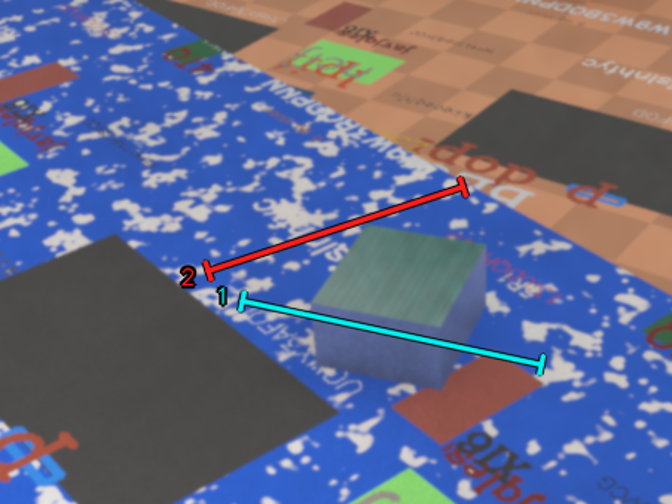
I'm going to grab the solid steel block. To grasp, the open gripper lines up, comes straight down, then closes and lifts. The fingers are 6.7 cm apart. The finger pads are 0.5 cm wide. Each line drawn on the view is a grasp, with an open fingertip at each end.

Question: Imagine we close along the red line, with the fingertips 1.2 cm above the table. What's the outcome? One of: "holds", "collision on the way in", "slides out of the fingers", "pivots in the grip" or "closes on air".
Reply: closes on air
